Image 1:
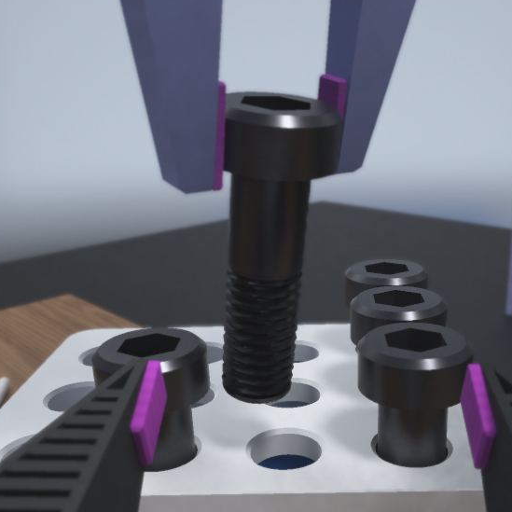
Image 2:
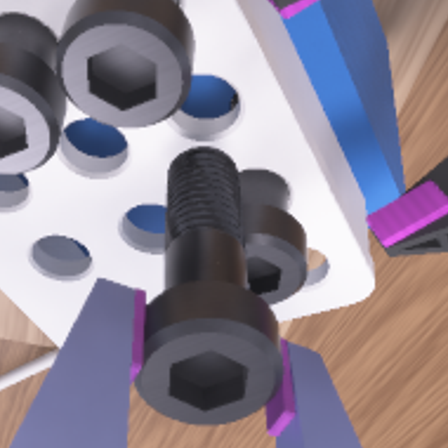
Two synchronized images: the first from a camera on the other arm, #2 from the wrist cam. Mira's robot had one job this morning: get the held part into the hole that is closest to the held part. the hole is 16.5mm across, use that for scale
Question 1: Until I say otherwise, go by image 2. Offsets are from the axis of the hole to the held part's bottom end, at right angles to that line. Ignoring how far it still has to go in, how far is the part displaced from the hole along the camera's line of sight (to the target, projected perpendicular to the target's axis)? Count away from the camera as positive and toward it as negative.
+6 mm
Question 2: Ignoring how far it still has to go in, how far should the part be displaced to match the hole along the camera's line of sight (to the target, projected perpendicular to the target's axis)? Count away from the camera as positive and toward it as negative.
-6 mm
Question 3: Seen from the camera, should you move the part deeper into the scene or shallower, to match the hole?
Shallower
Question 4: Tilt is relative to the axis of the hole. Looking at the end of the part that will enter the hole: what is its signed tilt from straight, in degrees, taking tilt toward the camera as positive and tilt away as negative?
-10°
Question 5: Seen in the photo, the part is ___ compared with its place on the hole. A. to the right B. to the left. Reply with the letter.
A
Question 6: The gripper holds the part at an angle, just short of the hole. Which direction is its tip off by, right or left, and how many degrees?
Left, 4 degrees
